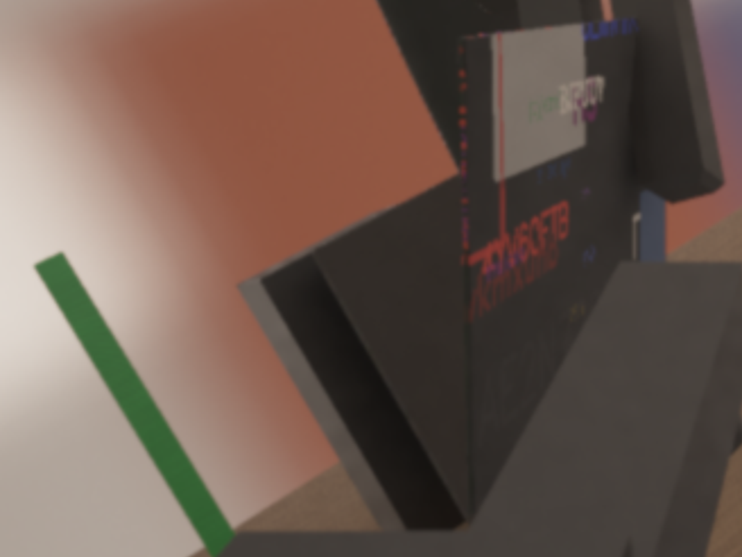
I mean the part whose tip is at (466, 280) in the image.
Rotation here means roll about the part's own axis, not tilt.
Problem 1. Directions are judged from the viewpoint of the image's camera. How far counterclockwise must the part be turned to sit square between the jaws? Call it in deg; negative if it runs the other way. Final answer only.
16.6
